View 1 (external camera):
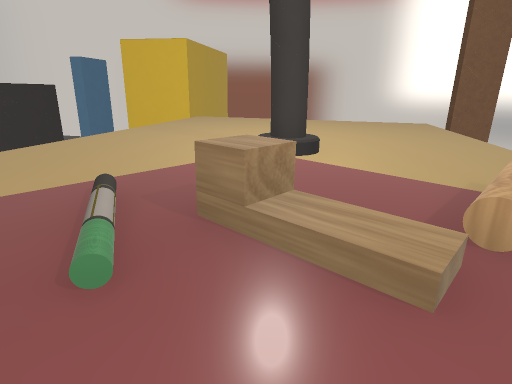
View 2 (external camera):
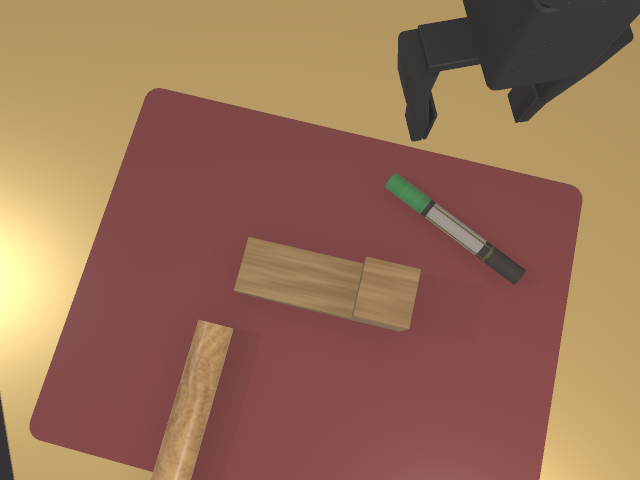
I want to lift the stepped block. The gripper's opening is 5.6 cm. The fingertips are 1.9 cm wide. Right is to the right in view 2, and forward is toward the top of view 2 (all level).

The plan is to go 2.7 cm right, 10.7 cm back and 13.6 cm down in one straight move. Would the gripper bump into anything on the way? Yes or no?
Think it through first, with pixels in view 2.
Path of the gripper's tip: (467, 117) to (462, 309)
Height above the table: 15.7 cm to 2.0 cm
After 13.8 cm, a finger hits the stepped block at (420, 273).
Answer: Yes
